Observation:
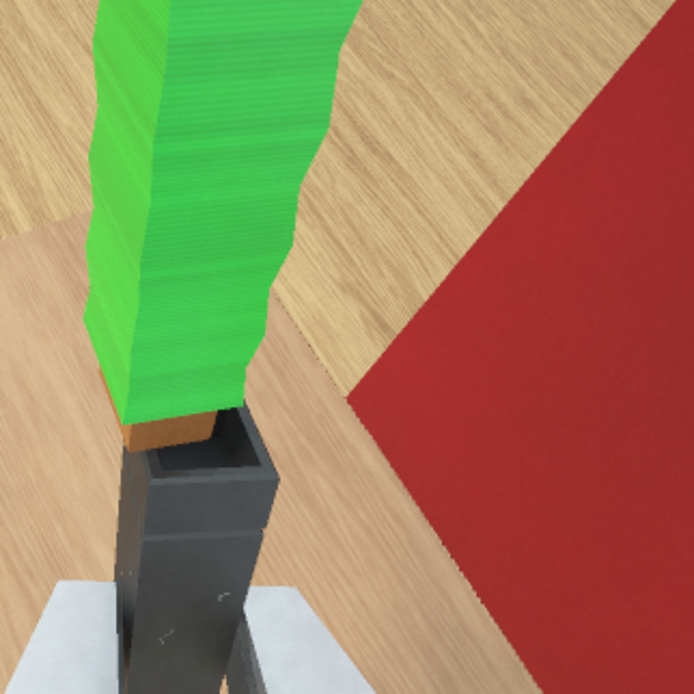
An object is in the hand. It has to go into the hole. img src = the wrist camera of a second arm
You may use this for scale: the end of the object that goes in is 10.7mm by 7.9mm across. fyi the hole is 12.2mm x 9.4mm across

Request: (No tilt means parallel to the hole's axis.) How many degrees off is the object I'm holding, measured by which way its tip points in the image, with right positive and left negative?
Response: -3°

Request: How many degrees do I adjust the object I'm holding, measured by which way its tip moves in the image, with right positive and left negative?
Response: 3°

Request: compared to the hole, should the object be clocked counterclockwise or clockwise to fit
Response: clockwise

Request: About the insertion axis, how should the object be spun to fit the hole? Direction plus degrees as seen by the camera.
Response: CW 9°

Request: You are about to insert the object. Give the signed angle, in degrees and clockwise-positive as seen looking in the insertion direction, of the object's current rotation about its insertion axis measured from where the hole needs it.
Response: -9°

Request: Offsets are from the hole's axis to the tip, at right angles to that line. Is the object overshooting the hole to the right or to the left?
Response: left

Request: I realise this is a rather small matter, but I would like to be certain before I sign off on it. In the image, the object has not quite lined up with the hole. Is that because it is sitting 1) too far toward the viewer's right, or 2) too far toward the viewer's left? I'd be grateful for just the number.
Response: 2

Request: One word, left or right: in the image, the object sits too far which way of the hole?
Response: left

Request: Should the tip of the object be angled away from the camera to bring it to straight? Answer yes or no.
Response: no
